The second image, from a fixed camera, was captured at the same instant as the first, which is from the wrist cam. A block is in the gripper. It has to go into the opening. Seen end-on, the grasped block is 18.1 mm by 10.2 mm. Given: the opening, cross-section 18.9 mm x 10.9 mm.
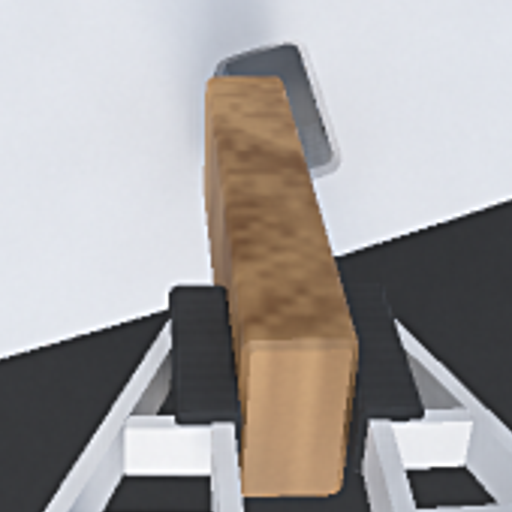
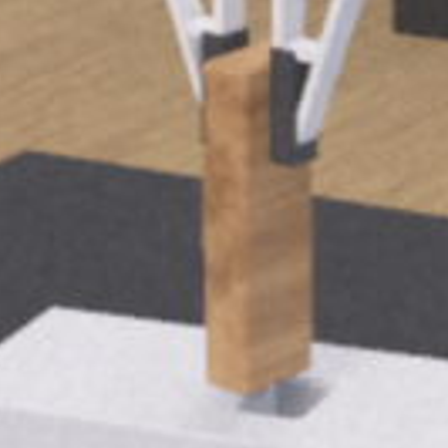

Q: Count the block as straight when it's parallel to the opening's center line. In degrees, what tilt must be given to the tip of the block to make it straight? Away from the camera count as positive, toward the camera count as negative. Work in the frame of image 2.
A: -2°
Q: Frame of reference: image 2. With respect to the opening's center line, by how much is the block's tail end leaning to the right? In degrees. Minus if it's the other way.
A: -1
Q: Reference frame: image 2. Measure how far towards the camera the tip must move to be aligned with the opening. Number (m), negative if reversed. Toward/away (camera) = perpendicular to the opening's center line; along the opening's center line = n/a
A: 0.0022
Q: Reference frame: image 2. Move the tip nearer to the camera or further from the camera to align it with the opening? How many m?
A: Nearer, 0.0022 m
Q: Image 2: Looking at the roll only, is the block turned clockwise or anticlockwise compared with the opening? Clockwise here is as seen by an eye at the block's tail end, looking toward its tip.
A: Clockwise
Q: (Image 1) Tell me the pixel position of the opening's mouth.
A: (279, 117)
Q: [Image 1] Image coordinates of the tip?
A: (242, 137)
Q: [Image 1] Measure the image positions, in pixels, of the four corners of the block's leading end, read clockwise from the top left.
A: (210, 79), (277, 79), (271, 192), (208, 192)
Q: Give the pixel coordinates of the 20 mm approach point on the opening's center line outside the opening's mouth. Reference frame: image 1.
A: (295, 180)
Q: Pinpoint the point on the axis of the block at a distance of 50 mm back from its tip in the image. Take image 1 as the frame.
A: (282, 356)
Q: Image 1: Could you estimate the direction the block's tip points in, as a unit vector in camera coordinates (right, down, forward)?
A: [0.01, -0.44, 0.90]
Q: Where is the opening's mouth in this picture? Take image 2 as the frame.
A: (287, 396)
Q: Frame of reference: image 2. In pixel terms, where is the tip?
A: (258, 377)
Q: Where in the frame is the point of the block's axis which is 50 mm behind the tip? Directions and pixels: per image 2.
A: (257, 114)
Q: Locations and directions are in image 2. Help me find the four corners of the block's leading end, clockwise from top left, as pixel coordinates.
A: (208, 384), (271, 358), (308, 370), (245, 396)
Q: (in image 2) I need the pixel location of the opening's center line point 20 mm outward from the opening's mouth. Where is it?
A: (288, 291)
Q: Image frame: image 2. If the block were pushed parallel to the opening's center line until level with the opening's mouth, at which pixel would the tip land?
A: (258, 391)
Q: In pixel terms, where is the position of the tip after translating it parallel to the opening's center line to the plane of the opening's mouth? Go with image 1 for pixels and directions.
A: (240, 129)
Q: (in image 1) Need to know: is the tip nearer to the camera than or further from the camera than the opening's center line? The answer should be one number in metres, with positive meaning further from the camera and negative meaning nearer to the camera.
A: 0.0005
